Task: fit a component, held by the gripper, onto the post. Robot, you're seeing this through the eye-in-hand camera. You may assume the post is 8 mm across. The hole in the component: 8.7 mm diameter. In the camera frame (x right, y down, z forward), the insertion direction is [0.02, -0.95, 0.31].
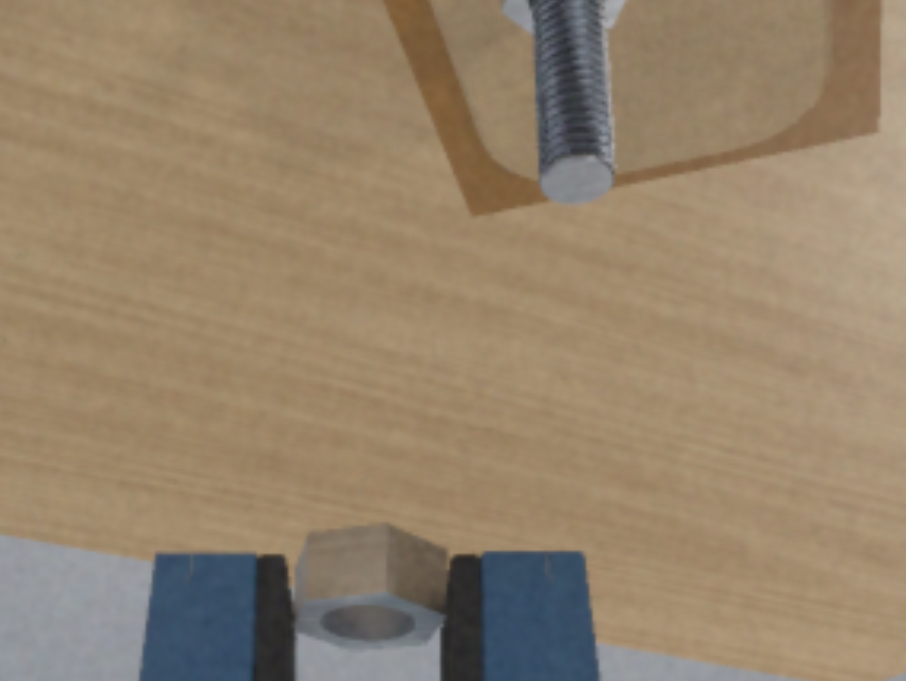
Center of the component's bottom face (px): (370, 555)
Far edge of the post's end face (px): (575, 205)
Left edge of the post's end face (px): (540, 185)
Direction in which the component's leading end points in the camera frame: [0.05, -0.94, 0.33]
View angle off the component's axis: 65°
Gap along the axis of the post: 44.0 mm
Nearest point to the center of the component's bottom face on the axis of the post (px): (597, 572)
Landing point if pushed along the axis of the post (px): (371, 158)
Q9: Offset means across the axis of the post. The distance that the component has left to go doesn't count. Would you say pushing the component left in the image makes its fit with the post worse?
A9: Yes
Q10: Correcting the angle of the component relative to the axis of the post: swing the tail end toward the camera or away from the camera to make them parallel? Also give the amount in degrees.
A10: Away, 1°
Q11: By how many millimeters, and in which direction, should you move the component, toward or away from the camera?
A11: 6.0 mm away from the camera
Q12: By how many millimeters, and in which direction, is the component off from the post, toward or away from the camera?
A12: 6.0 mm toward the camera
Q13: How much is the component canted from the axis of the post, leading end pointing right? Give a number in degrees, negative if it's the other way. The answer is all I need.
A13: +2
